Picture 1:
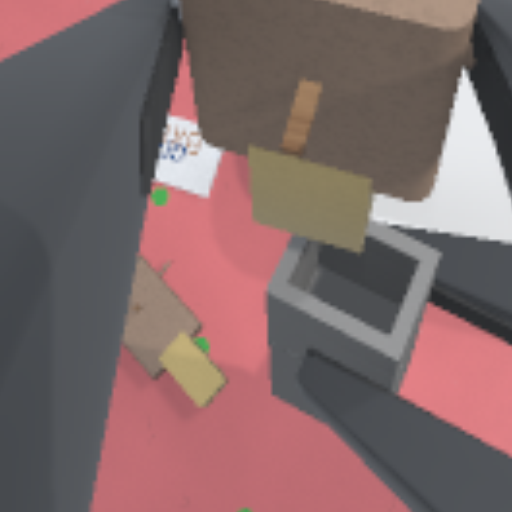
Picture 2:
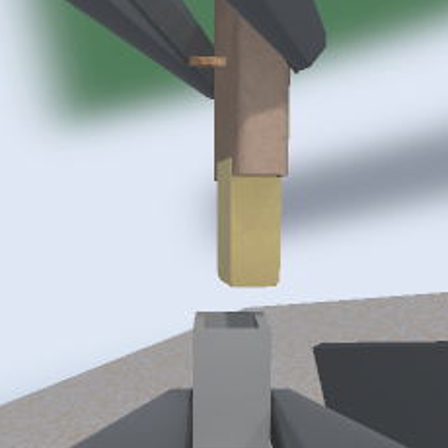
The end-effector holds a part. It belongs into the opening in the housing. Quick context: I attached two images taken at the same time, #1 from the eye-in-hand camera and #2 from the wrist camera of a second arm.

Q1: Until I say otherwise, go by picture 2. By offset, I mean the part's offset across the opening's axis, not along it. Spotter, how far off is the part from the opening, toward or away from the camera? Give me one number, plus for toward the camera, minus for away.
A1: -6.2 mm
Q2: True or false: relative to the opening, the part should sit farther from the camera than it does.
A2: False
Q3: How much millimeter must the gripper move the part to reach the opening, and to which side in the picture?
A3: 2.8 mm to the left
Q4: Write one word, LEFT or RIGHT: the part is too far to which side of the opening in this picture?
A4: RIGHT
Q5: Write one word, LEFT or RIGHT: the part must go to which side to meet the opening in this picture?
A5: LEFT
